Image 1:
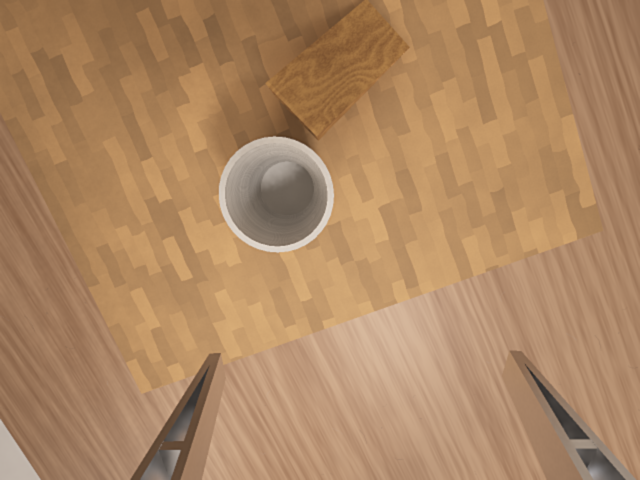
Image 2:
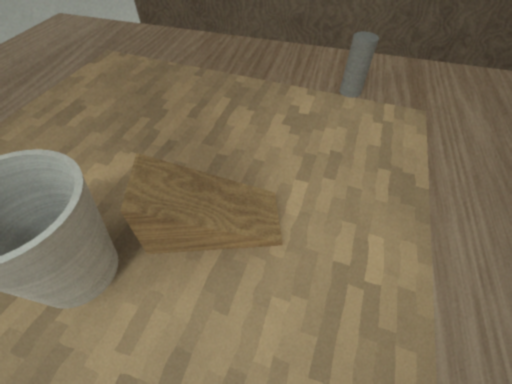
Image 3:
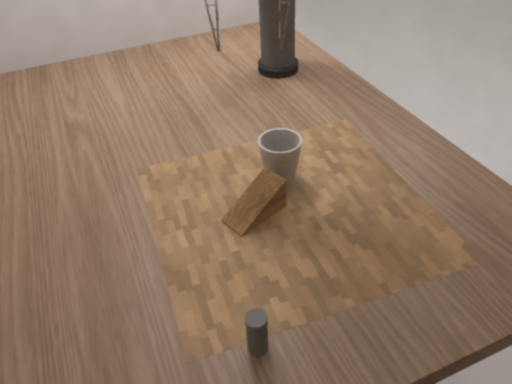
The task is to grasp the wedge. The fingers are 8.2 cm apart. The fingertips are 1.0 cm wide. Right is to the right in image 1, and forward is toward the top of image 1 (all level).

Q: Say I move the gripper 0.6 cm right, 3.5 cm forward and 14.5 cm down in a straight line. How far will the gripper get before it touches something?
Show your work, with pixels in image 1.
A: Path of the gripper's tip: (363, 364) to (353, 200)
Height above the table: 19.4 cm to 4.9 cm
Nothing is in the way.
Answer: All the way
